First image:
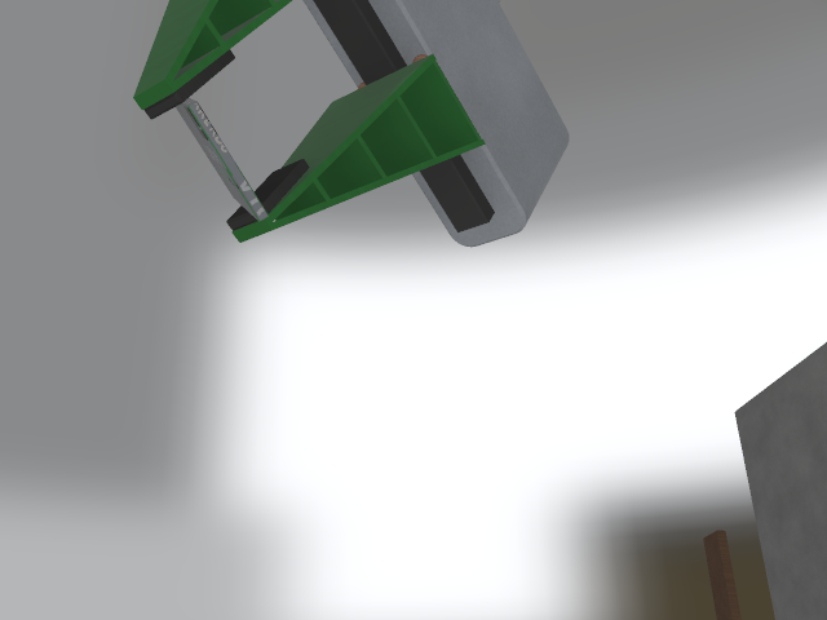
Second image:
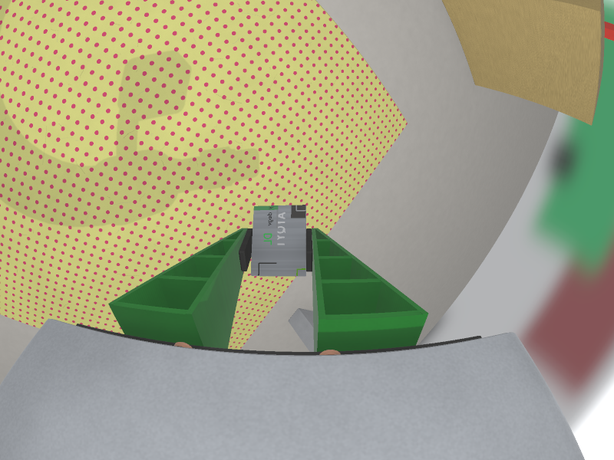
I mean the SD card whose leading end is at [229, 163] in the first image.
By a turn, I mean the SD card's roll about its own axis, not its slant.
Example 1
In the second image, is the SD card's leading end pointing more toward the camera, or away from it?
away
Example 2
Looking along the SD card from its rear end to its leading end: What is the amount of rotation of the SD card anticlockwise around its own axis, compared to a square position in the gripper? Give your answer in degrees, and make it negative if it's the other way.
3
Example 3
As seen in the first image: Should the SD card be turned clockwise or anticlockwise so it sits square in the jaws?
anticlockwise
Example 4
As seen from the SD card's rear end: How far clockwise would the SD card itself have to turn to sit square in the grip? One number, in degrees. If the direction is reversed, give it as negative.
3
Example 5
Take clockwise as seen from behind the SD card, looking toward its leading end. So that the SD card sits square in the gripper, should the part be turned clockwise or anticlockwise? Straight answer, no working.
clockwise
